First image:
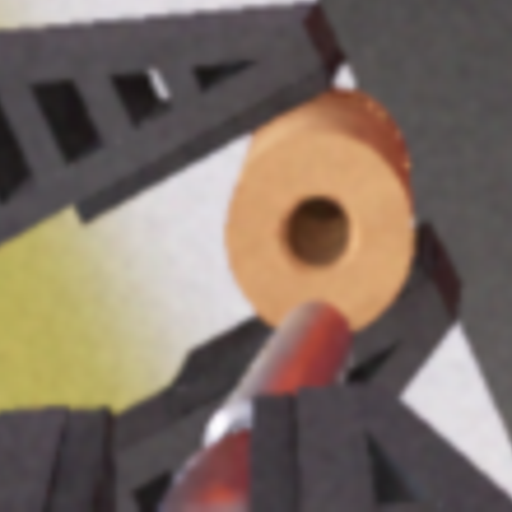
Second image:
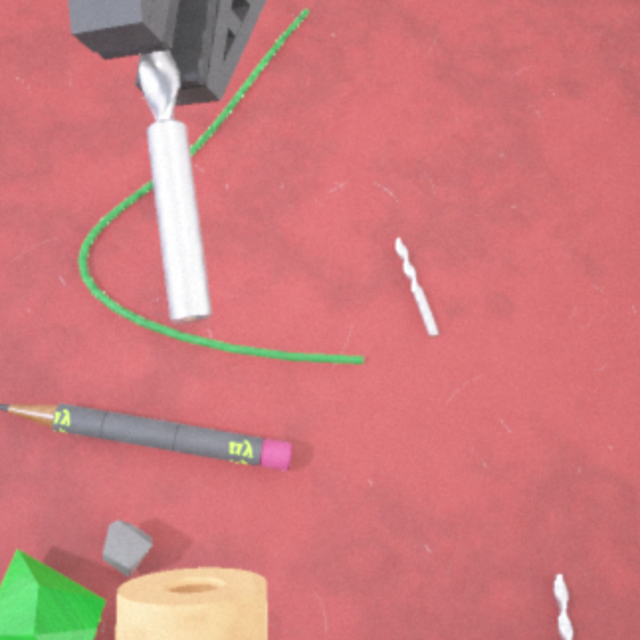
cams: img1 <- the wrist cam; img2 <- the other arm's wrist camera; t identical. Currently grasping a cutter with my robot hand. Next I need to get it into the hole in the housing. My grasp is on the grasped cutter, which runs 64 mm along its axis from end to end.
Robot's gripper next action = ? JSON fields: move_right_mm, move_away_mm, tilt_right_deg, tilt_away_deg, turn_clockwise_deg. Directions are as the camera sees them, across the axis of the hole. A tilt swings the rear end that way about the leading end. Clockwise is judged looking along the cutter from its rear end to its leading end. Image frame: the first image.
{"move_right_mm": -1.1, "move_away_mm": 1.5, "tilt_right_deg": 6, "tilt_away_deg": 5, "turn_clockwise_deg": 0}
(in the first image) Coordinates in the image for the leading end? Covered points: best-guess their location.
(317, 341)
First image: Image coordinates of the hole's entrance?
(318, 233)
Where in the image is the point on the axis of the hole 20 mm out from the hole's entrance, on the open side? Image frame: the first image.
(307, 305)
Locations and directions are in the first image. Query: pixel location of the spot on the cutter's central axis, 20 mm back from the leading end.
(273, 418)
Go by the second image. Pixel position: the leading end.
(192, 321)
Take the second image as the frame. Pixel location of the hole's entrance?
(193, 584)
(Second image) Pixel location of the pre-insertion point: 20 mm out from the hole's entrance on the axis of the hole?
(194, 415)
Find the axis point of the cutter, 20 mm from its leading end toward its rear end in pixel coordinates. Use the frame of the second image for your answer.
(173, 182)
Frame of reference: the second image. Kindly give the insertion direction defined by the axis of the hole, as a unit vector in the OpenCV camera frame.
[0.02, 0.97, -0.25]
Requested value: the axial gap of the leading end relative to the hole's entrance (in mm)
32.4 mm
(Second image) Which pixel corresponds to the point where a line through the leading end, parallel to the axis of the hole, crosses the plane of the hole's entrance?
(189, 581)
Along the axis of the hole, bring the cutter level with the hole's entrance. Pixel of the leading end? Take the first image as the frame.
(332, 217)
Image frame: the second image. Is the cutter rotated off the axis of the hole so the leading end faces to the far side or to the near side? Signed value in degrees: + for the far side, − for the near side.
2
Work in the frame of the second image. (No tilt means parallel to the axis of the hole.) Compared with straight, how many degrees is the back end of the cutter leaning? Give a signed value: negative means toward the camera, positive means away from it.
-2°
